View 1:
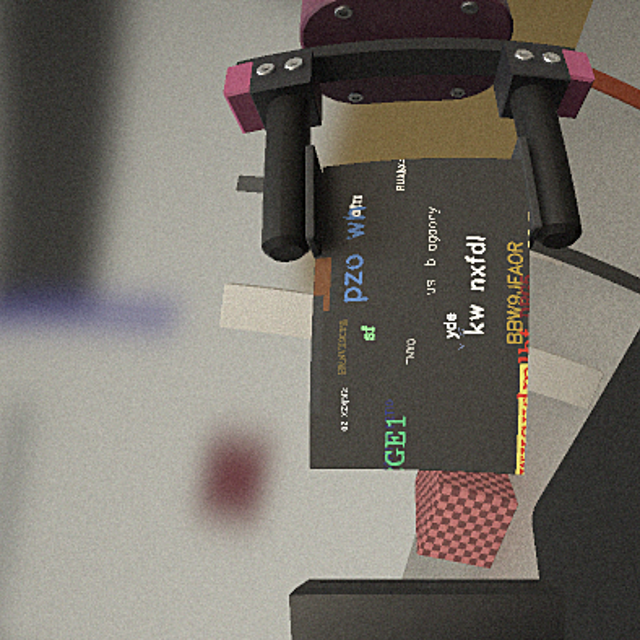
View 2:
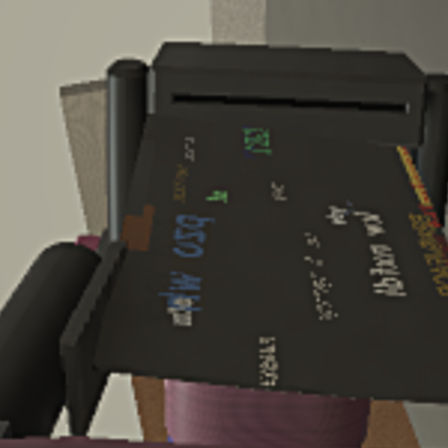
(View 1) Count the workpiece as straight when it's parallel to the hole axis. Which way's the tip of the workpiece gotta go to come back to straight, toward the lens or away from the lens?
Toward
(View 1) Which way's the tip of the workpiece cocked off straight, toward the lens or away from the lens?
Away
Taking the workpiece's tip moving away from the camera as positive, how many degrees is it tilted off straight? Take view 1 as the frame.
7°
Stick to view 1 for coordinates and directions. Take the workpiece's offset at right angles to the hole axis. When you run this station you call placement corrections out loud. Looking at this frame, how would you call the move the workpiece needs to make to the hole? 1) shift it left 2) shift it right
2
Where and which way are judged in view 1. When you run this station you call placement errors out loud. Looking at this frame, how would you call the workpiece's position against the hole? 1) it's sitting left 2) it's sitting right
1
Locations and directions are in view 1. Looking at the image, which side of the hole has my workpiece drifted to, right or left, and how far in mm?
Left, 4 mm
